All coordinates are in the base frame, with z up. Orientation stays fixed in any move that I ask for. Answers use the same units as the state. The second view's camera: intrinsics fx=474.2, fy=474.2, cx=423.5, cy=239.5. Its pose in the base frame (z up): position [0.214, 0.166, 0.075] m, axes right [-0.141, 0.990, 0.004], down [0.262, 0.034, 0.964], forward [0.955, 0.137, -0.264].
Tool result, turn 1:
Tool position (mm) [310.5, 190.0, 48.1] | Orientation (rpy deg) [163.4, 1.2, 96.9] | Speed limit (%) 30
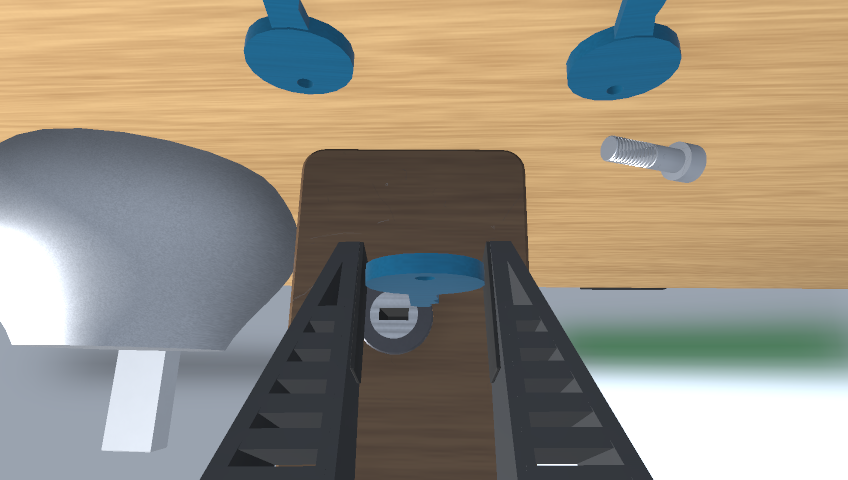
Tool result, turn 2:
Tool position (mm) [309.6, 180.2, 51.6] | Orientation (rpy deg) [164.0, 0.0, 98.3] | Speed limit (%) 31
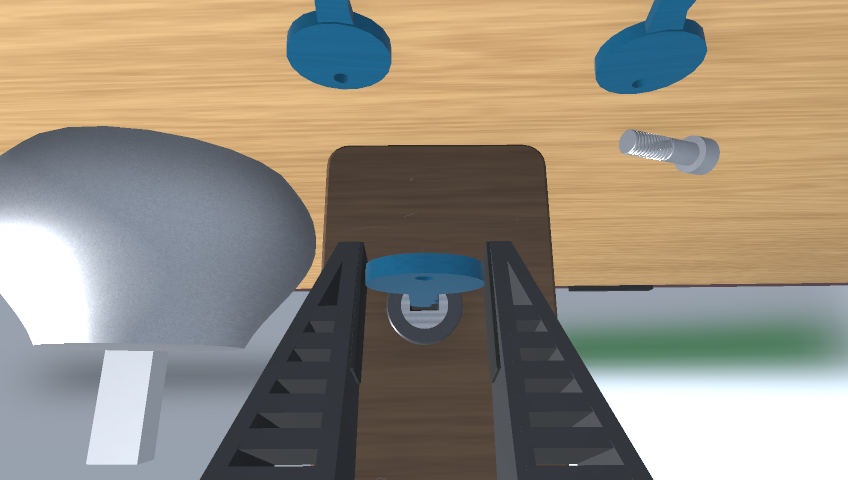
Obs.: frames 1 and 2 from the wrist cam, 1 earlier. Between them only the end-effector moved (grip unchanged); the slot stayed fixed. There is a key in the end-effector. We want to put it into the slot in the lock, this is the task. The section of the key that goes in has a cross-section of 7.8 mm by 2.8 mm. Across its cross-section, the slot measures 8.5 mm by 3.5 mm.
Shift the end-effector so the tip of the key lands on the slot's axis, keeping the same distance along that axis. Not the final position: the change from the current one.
[0.0, 0.0, 0.2]
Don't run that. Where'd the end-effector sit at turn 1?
[310.5, 190.0, 48.1]
